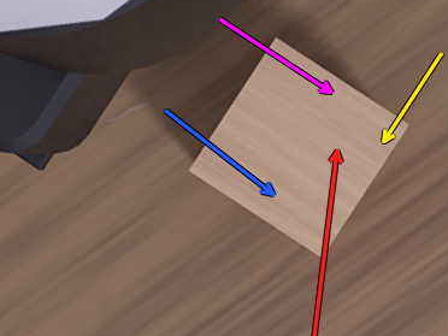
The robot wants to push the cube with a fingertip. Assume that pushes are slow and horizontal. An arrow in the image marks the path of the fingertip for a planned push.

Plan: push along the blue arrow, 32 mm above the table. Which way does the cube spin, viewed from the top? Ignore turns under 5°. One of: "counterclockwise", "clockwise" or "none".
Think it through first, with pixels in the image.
The push goes from (166, 111) to (272, 193).
In the image, it goes mostly right.
The center of mass is at (298, 148).
The push's line passes below the center of mass.
Pushing right, below the center of mass, turns it counterclockwise.
Answer: counterclockwise
